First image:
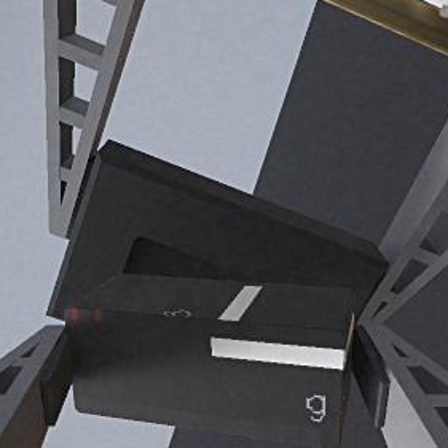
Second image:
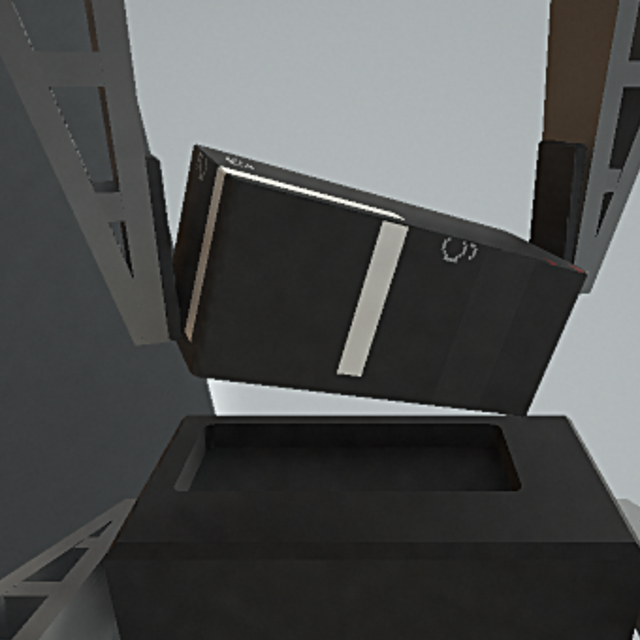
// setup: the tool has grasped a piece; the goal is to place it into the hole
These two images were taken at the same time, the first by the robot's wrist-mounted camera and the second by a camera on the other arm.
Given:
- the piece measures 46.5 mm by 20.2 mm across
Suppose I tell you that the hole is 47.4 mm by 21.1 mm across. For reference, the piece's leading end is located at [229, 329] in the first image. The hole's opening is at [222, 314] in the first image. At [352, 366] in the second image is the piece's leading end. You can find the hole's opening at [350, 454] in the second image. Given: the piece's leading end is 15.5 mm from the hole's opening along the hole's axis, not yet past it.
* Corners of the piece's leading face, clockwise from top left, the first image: [115, 272], [356, 288], [350, 390], [122, 364]
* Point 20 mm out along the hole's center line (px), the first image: [225, 360]
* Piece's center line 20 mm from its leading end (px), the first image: [197, 374]
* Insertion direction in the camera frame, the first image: [0.01, -0.39, 0.92]
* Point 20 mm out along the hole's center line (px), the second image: [347, 323]
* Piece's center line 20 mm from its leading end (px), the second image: [399, 215]
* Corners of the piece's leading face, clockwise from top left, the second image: [161, 310], [458, 358], [529, 418], [191, 377]
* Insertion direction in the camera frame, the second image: [0.00, 0.88, 0.47]
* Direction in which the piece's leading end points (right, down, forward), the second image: [-0.30, 0.86, 0.41]
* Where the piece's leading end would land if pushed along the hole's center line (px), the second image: [354, 468]
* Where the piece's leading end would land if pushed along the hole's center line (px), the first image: [227, 297]
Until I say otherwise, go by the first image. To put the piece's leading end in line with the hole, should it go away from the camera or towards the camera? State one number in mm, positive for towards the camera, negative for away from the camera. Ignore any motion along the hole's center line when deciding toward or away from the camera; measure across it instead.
-4
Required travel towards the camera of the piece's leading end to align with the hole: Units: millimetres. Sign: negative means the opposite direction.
-4
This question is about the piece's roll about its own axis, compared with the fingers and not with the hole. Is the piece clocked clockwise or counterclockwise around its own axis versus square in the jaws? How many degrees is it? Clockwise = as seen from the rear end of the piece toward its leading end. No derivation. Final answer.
Counterclockwise, 1°
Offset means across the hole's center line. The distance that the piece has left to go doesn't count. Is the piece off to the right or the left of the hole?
It's off to the right.
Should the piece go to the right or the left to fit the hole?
It should go to the left.
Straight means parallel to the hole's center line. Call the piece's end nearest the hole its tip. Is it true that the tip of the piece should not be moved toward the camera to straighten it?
No
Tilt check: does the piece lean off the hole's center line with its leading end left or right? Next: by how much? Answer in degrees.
Right, 17°
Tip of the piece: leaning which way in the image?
Right
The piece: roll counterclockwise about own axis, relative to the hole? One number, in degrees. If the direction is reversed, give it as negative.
+24
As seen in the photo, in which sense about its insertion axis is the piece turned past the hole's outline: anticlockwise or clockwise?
anticlockwise
